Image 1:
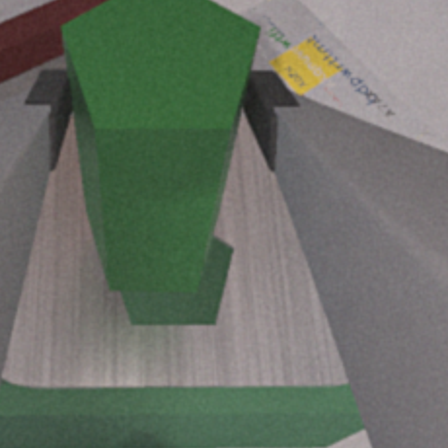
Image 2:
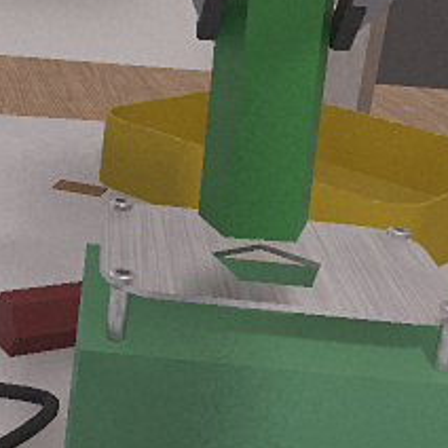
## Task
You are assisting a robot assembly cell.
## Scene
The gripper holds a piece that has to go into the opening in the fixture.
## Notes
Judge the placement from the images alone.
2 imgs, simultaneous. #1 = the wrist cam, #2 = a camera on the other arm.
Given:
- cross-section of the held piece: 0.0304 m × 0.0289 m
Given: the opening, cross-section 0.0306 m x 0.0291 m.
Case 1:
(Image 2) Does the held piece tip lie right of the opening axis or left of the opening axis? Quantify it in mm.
5.5 mm left

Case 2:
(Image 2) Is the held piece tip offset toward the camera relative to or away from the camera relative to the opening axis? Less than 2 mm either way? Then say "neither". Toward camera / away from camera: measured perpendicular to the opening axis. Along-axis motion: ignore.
away

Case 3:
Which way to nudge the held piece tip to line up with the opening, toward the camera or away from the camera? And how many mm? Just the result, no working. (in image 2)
3.5 mm toward

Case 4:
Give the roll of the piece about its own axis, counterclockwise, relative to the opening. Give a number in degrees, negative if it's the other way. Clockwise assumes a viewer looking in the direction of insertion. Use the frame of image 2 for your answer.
-1

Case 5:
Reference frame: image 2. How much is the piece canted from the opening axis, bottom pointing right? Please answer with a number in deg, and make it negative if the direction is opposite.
2

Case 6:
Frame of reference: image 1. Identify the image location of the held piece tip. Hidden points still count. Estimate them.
(152, 234)

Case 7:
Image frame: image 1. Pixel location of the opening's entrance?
(171, 268)

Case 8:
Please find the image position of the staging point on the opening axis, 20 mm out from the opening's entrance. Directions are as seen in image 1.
(178, 237)

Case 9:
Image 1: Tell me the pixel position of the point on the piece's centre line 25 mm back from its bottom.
(155, 185)

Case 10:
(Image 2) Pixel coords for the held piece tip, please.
(254, 224)

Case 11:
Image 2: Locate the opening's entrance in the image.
(268, 265)

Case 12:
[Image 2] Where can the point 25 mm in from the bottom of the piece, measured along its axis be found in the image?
(264, 134)

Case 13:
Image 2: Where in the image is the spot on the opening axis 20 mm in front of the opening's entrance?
(280, 195)

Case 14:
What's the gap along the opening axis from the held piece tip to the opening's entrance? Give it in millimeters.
9.7 mm

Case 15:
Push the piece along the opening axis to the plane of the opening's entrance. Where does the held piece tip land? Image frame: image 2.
(249, 257)

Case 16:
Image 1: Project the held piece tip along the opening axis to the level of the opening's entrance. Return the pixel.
(150, 249)

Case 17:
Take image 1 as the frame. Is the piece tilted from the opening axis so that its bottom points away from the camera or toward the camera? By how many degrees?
1 degree toward

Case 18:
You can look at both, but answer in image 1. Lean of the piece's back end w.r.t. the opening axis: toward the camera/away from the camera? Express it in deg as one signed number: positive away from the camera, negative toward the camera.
1
